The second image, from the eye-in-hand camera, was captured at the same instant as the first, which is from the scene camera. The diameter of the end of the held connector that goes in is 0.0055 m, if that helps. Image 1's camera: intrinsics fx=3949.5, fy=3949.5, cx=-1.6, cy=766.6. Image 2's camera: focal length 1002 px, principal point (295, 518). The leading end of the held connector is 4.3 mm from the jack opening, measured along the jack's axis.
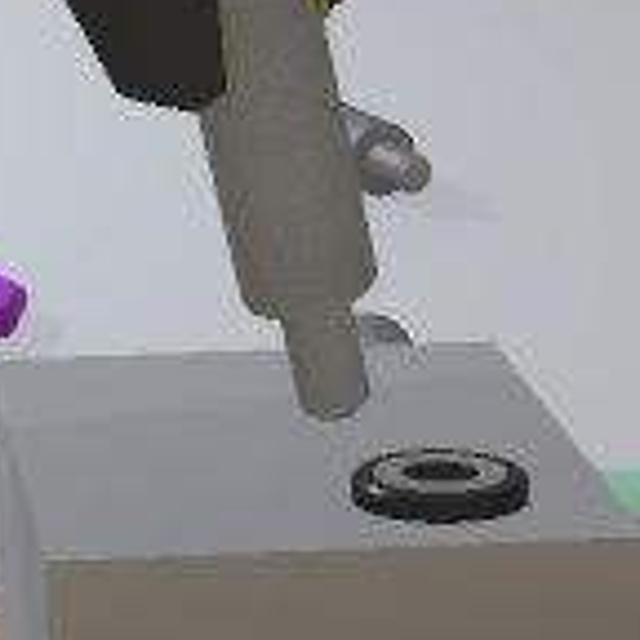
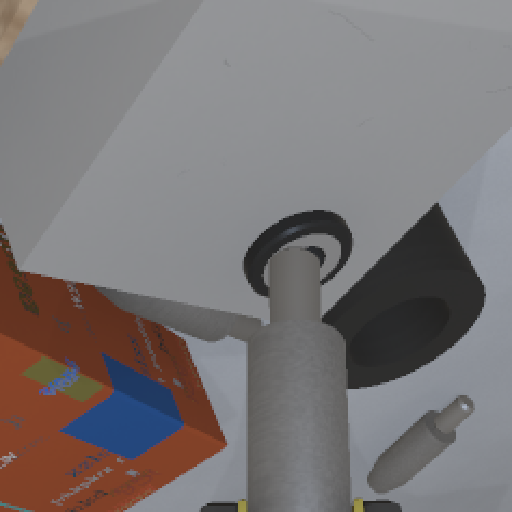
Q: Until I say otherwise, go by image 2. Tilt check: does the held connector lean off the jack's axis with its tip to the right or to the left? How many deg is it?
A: 20° right
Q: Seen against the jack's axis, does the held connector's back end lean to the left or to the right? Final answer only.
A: Left
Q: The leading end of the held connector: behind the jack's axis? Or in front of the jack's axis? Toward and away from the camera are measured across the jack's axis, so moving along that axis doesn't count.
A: In front
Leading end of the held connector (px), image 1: (337, 406)
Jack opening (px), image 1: (440, 472)
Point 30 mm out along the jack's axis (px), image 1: (449, 74)
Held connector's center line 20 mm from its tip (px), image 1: (285, 177)
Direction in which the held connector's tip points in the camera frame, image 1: [0.24, 0.78, 0.58]
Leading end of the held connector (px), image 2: (294, 257)
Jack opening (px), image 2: (302, 263)
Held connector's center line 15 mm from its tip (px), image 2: (296, 379)
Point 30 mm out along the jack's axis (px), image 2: (405, 479)
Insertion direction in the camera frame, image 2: [-0.37, -0.86, 0.36]
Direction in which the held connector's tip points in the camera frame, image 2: [-0.02, -0.93, 0.36]
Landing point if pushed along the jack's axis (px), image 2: (279, 227)
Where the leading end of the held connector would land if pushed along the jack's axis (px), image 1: (336, 461)
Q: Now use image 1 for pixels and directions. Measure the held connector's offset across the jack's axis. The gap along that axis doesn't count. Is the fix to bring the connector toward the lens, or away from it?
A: Toward the lens, 2.7 mm.
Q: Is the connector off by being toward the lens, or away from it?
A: Away from the lens, 2.7 mm.
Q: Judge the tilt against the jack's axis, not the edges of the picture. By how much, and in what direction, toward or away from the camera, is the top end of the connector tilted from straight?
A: 17° toward the camera
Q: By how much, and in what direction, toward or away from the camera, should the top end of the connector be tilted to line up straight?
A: 17° away from the camera
